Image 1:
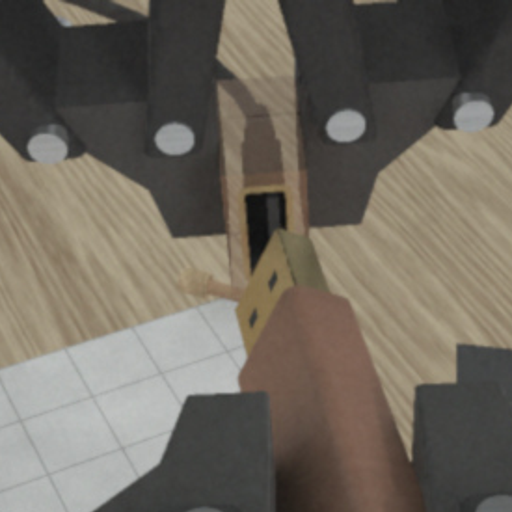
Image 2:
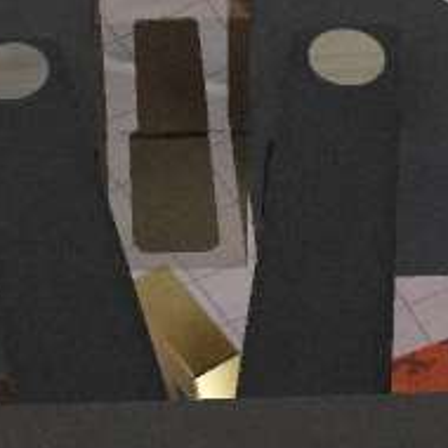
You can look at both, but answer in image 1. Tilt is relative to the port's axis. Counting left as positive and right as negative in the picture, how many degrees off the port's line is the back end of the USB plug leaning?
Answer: -8°

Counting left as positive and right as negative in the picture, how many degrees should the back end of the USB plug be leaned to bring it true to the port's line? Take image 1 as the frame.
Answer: 8°

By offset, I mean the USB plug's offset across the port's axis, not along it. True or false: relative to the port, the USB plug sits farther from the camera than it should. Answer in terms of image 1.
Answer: False

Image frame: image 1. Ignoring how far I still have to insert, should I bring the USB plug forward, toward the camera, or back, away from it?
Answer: I should bring it back.

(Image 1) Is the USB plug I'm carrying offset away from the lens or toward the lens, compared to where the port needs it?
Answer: It's offset toward the lens.

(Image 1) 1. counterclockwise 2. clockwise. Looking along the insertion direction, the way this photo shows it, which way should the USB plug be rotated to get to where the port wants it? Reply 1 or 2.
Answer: 1
